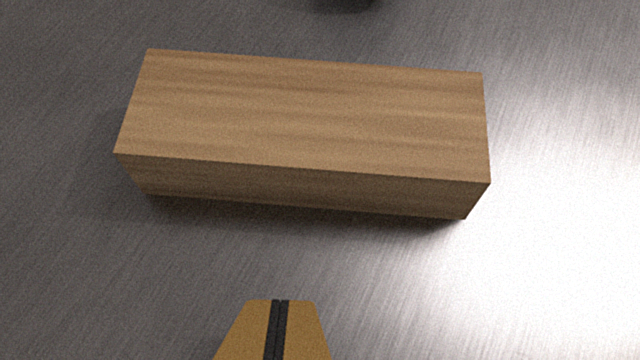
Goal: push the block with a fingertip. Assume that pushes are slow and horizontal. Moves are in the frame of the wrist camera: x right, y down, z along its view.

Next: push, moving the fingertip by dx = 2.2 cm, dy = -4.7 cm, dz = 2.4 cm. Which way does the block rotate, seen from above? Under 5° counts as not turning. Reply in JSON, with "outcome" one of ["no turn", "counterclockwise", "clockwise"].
{"outcome": "counterclockwise"}
